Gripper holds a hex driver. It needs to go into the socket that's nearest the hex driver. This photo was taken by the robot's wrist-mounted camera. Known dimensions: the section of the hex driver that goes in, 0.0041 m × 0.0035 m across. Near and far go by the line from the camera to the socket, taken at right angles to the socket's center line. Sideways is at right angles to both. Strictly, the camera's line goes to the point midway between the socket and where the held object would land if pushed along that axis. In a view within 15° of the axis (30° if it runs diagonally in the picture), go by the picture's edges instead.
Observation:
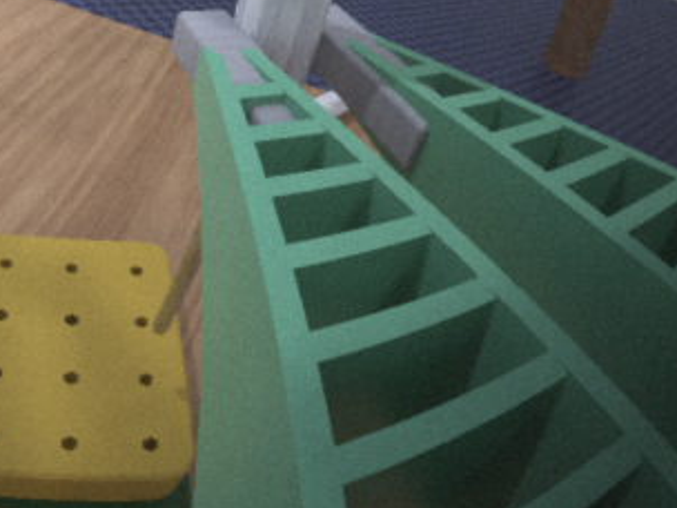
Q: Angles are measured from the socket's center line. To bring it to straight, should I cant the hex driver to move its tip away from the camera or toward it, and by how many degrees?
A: Tip toward the camera, 8.5°

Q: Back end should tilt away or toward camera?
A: away

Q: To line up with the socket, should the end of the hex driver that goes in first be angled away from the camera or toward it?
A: toward

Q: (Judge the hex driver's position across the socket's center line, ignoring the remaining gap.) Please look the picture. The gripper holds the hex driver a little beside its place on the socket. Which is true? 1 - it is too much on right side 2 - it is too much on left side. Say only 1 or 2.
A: 2

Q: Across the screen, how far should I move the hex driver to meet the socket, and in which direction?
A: 2.2 mm to the right

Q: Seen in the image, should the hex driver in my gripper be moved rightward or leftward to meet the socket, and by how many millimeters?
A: Rightward, 2.2 mm
